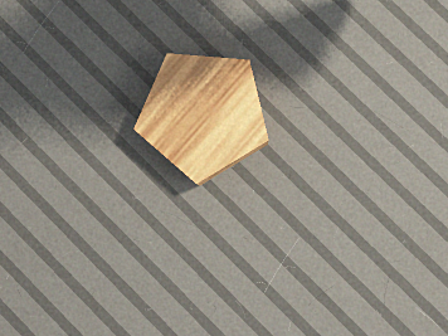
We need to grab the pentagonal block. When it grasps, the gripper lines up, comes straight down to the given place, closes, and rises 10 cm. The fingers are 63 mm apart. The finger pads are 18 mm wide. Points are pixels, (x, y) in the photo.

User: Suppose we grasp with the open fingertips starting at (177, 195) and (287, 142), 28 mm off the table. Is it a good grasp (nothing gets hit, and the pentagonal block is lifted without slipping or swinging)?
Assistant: No
